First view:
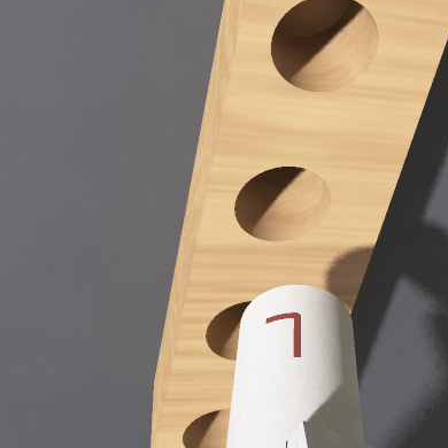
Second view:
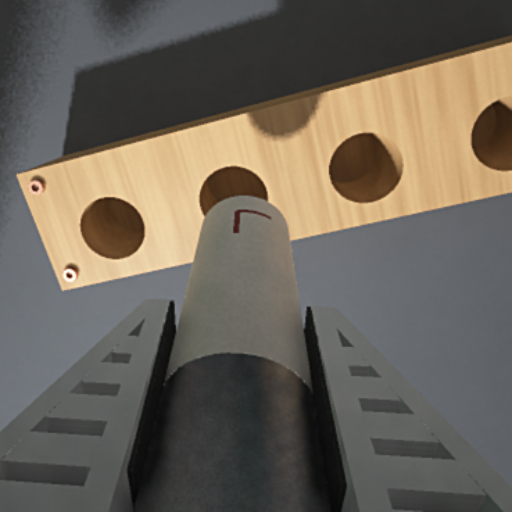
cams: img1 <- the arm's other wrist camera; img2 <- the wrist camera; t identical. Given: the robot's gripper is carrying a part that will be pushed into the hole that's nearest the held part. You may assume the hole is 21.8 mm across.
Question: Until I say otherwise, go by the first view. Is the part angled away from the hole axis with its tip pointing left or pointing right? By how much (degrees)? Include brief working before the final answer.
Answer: Tip at (296, 326)
10 mm back along its center line: (296, 372)
If it were straight, that would be at (305, 375)
The difference has a component of 8.3 px left
At about 5.83 px/mm, that's 8.3 / 5.83 = 1.4 mm
Its back end leans asin(1.4 / 10) = 8° that way, so its tip points right
Answer: Right, 8°

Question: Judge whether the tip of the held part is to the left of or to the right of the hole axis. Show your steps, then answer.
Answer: Tip at (296, 326), hole at (283, 205)
Gap along the axis ≈ 29.1 mm
Pushed straight in, it lands at (277, 218)
Its miss has a component of 7.7 px left
Scale that way ≈ 4.46 px/mm
Offset = 7.7 / 4.46 = 1.7 mm
Answer: Left

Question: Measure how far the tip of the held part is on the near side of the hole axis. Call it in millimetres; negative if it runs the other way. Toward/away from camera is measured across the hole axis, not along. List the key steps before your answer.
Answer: The first view: tip at (296, 326), hole at (283, 205)
The second view: tip at (244, 234), hole at (233, 200)
Let g be the gap along the axis, d the offset away from the first view's camera, and s the offset to the right in the first view
s ≈ -1.7 mm
In the first view it looks 22.1 mm out along the axis: 0.67 g + 0.74 d + 0.01 s = 22.1
In the second view it looks 7.7 mm out along the axis: 0.3 g - 0.63 d - 0.71 s = 7.7
Solving: g = 29.1 mm, d = 3.5 mm
Answer: -3.5

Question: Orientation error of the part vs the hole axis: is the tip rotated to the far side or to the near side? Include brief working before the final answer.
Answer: If it were straight, the part would be seen about 52° from end-on
It's seen about 46° from end-on
Its back end leans 52 - 46 = 6° to the near side, so its tip points to the far side
Answer: Far side
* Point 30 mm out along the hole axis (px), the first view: (304, 316)
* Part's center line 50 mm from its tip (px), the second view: (235, 455)
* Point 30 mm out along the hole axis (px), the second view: (228, 237)
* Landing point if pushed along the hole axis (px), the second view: (245, 198)
